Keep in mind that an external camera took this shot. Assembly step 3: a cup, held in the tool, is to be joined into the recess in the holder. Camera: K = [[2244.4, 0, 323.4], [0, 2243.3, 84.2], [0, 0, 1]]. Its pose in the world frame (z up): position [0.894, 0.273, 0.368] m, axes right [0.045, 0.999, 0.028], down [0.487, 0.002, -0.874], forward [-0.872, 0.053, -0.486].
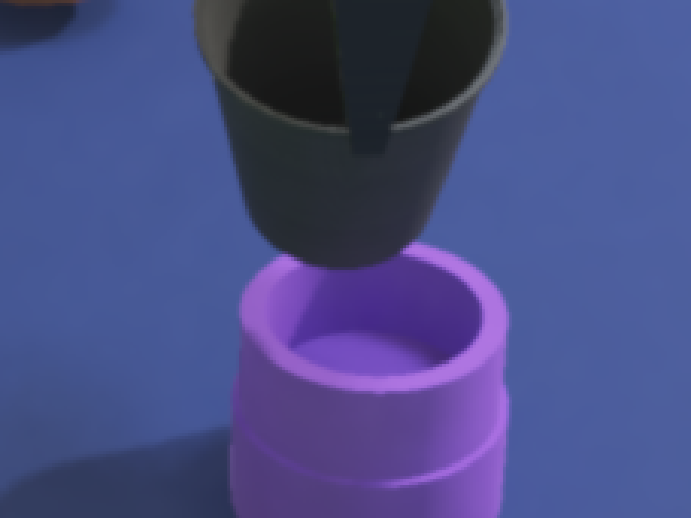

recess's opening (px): [374, 310]
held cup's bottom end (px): [339, 192]
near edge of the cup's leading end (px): [334, 269]
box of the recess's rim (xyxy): [264, 250, 483, 376]
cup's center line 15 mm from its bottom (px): [341, 152]
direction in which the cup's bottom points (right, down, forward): [-0.03, 0.65, 0.75]
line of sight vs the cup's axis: 38°
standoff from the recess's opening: 0.0337 m
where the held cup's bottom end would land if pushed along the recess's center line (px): [334, 310]
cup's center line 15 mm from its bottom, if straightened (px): [341, 137]
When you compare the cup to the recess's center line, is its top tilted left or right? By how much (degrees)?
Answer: 1° right
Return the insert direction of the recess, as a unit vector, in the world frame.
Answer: [0.00, 0.00, -1.00]
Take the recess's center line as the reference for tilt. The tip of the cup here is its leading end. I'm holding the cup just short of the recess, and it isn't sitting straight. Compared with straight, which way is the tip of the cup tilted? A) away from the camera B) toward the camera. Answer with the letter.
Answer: A
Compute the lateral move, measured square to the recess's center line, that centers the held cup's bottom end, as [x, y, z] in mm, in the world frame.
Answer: [0.4, 9.6, 0.0]
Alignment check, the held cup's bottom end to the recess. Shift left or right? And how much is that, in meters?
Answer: 0.0096 m right
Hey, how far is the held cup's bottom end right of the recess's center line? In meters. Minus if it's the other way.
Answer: -0.0096
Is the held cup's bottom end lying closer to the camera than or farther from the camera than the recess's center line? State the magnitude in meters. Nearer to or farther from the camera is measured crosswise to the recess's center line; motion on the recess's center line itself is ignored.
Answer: 0.0004 m closer
